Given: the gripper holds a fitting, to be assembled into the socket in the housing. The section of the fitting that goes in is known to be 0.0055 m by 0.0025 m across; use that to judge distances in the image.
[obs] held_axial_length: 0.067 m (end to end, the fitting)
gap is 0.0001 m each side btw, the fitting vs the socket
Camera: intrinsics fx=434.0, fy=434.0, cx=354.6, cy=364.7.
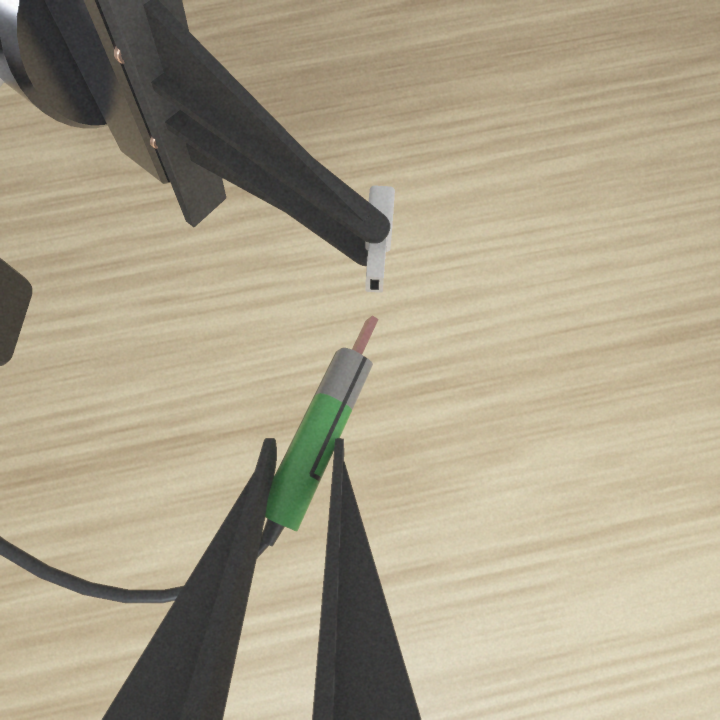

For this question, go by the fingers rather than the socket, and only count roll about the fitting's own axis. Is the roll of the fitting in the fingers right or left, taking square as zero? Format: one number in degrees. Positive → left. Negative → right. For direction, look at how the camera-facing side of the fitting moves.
-24
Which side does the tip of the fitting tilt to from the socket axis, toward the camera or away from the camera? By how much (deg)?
Toward, 1°
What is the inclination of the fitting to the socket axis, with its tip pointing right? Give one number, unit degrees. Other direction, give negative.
18
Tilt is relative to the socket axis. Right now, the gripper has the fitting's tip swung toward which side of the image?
Right
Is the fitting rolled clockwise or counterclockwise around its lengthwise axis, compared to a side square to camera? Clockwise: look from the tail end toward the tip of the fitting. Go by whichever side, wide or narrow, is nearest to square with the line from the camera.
Clockwise
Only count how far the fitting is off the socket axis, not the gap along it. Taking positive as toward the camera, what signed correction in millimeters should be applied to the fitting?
+7.0 mm
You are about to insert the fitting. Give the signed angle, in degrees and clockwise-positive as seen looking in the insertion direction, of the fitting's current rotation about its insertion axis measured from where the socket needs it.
+24°
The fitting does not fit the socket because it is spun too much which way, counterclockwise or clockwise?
clockwise
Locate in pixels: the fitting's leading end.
(372, 319)
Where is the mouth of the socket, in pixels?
(374, 284)
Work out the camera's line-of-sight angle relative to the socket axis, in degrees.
57°
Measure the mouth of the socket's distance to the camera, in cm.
13.9 cm
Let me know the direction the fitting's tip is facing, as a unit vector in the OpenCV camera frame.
[0.40, -0.85, 0.33]
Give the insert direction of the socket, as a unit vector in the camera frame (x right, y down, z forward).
[0.09, -0.92, 0.38]
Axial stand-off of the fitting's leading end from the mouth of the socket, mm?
8.6 mm
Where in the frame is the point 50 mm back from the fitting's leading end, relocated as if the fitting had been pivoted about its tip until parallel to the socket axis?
(358, 477)
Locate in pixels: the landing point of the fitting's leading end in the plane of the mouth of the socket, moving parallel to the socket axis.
(374, 296)
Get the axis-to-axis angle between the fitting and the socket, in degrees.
19°
